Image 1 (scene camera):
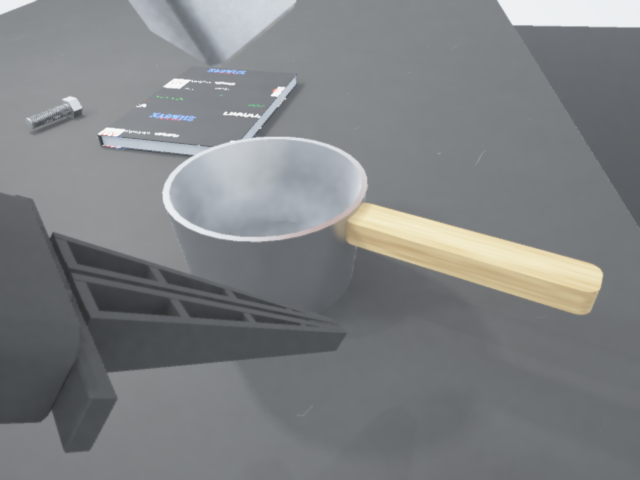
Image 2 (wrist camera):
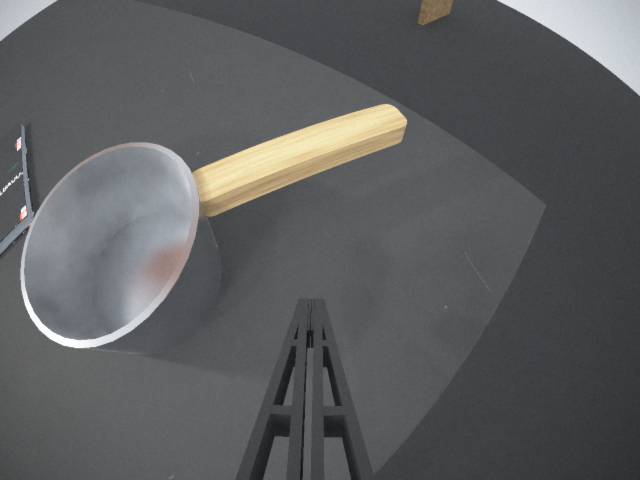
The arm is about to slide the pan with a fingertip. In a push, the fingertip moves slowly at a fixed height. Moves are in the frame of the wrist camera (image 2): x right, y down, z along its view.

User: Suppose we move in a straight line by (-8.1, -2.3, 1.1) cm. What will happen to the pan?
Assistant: It slides along with almost no turn.

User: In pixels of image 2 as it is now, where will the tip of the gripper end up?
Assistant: (151, 251)

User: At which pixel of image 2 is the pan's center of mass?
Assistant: (141, 255)

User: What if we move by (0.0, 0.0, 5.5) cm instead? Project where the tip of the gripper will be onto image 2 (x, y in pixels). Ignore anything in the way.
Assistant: (313, 288)

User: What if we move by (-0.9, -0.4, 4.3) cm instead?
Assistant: (297, 284)

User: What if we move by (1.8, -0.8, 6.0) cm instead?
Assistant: (343, 274)
